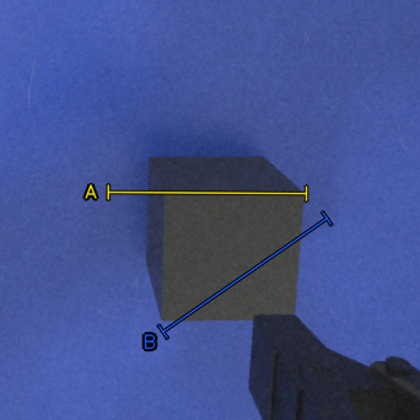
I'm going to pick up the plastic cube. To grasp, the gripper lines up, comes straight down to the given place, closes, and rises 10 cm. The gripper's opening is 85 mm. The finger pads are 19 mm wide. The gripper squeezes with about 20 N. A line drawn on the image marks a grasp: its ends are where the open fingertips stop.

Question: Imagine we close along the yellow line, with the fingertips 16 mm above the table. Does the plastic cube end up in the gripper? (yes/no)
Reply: yes
